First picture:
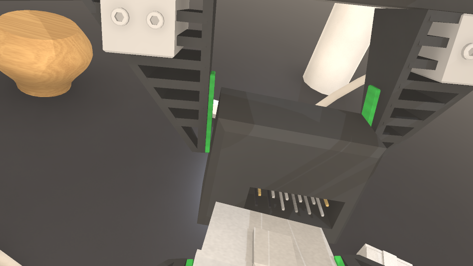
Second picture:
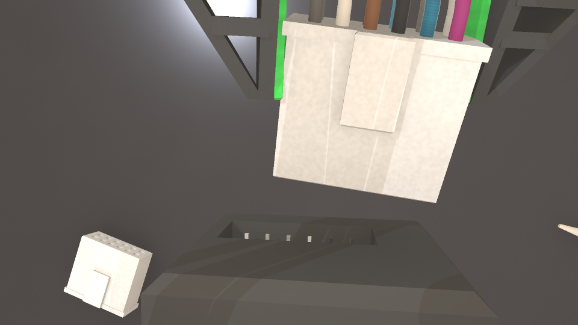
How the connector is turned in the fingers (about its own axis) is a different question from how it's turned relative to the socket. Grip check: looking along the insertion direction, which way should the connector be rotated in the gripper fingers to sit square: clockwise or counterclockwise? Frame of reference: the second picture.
Counterclockwise

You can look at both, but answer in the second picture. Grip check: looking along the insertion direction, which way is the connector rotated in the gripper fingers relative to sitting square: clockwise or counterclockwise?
Clockwise

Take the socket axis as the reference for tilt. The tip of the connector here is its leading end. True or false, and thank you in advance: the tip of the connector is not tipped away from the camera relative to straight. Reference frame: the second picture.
False

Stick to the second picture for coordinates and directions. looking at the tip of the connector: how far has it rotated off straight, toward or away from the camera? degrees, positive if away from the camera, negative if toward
+19°

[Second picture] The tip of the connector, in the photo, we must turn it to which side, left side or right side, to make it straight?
right

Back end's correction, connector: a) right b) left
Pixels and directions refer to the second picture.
b

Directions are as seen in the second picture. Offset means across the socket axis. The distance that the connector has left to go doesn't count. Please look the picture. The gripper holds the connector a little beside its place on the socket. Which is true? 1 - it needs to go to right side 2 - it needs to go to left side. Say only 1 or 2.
2

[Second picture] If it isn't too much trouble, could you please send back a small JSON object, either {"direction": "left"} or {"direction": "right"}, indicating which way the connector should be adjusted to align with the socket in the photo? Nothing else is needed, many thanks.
{"direction": "left"}

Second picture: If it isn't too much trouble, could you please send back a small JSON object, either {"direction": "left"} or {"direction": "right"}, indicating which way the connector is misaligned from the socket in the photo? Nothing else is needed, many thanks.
{"direction": "right"}
